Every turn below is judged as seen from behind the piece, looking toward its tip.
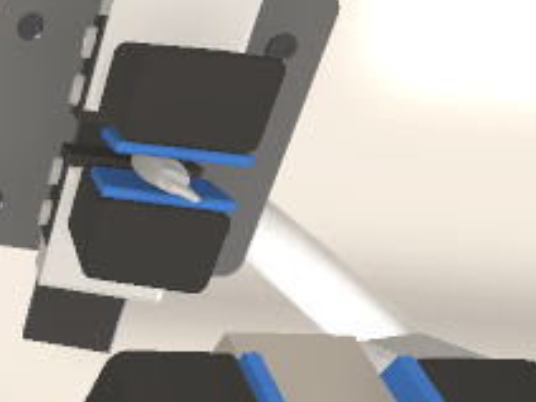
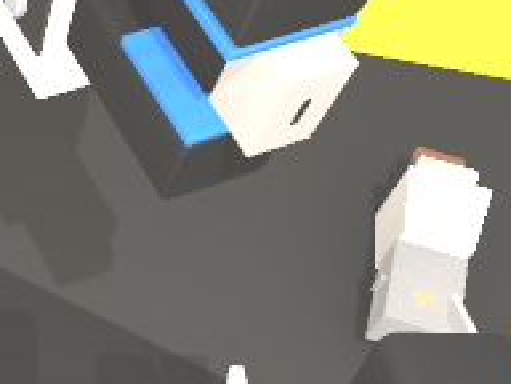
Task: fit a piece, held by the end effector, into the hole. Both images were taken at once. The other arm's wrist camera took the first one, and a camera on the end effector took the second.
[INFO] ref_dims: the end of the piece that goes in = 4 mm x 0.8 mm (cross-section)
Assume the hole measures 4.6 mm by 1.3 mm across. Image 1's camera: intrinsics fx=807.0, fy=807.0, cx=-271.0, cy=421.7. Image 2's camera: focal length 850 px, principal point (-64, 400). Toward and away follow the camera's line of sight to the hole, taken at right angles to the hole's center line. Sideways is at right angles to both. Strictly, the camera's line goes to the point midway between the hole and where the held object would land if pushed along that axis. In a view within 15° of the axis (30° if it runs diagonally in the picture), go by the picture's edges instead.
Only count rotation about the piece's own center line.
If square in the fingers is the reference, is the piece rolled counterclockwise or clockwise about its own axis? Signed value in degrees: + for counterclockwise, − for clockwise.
18.7

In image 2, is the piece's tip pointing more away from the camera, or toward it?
Away

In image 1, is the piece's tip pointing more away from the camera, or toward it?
Toward
